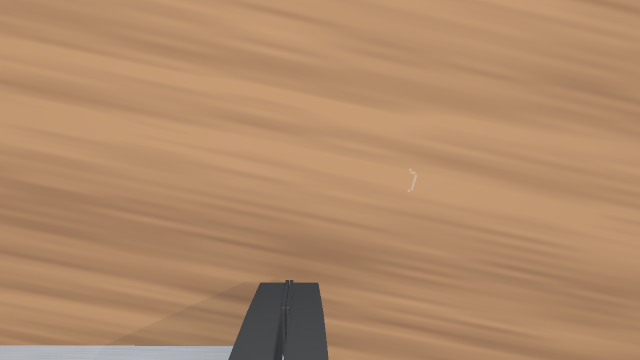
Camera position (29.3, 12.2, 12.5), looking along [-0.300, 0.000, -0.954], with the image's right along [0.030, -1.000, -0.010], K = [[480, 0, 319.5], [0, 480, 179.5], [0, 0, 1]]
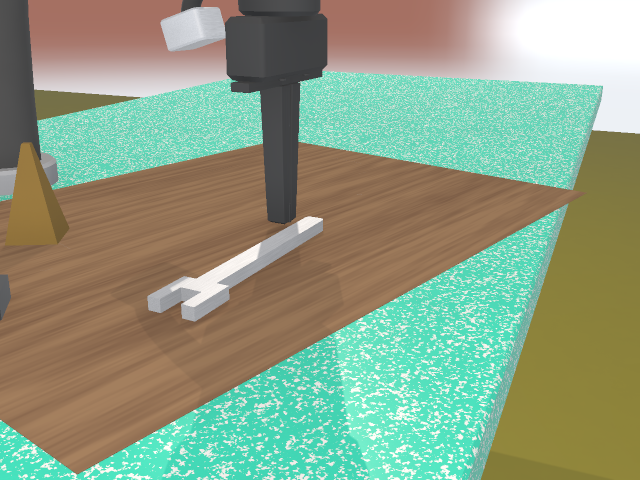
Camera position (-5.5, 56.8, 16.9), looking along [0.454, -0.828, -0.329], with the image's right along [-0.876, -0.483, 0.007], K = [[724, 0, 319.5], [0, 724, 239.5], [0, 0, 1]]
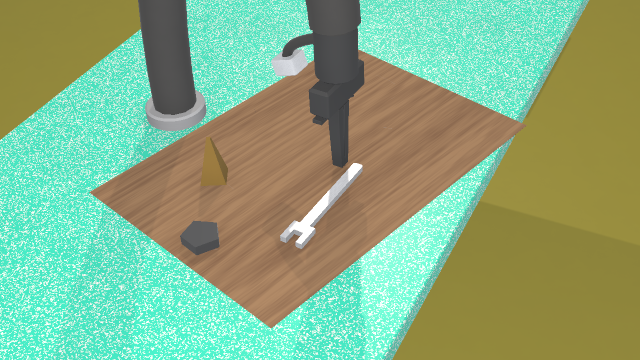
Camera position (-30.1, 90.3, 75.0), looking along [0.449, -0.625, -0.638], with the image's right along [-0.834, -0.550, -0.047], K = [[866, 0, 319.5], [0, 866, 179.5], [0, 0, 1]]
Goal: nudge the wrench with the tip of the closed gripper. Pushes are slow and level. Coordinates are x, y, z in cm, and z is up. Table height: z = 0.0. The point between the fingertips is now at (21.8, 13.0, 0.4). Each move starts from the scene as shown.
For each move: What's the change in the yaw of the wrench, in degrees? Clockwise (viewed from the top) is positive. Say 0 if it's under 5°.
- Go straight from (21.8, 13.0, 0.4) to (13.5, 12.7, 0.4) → 32
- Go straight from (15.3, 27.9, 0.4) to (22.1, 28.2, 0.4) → 30
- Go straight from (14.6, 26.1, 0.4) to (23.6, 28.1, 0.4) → 40
